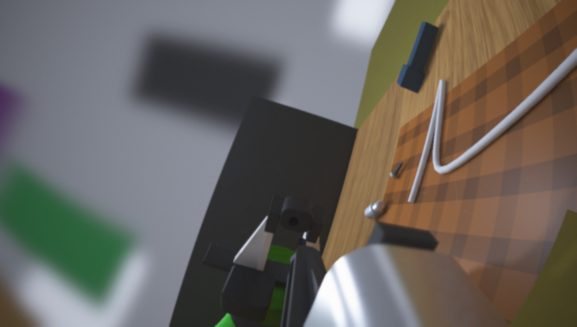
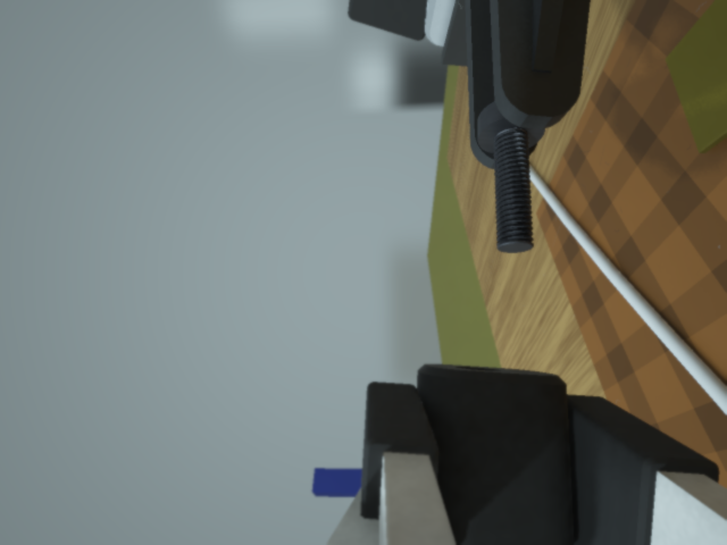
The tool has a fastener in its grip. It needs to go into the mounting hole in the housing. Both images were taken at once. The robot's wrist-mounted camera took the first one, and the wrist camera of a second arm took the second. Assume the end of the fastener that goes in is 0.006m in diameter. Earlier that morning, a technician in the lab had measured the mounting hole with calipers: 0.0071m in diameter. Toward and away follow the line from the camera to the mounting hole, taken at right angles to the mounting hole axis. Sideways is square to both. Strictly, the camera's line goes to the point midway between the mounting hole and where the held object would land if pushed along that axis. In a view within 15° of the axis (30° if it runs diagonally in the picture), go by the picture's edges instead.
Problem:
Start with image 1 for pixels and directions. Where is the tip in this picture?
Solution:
(301, 241)
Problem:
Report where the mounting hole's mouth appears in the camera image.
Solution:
(293, 221)
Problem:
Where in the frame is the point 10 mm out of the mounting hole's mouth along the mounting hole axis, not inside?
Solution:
(292, 229)
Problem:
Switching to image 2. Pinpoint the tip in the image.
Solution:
(515, 248)
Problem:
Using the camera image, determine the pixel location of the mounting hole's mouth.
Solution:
(477, 368)
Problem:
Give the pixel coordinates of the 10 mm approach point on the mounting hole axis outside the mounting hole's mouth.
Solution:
(477, 307)
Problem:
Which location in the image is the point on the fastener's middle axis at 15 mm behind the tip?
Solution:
(511, 168)
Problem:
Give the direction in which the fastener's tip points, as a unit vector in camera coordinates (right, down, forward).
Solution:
[-0.06, 0.97, -0.24]
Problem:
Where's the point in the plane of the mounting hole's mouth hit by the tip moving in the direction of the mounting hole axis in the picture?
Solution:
(517, 371)
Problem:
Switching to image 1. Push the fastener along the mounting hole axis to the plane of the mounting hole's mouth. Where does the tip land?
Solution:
(301, 225)
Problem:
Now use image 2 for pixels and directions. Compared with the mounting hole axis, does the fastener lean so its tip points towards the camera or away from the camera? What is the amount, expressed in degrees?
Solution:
3° towards
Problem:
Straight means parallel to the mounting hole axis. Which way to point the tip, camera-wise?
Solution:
Away from the camera.
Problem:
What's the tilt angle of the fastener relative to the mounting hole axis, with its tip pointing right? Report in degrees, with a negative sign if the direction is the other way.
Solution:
1
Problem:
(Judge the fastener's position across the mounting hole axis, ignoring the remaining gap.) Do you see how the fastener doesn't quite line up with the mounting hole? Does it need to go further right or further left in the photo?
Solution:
It needs to go further left.
